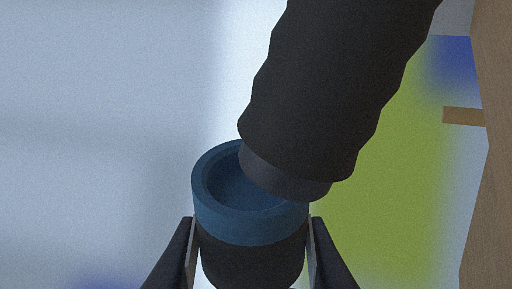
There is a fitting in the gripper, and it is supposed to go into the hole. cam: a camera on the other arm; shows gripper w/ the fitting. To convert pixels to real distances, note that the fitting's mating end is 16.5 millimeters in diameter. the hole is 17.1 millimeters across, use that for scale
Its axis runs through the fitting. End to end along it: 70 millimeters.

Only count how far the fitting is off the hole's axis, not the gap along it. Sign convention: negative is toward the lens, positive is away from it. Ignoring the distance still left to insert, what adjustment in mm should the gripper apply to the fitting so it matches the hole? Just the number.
6.7
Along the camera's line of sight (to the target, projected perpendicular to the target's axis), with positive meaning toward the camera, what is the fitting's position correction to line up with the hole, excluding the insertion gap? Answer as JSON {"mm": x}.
{"mm": -6.7}
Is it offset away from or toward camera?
Toward
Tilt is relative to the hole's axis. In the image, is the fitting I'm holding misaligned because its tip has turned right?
No
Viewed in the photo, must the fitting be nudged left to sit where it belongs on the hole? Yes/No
Yes
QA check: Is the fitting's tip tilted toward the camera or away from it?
The tip is tilted 9.0° toward the camera.
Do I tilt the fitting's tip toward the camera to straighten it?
No.
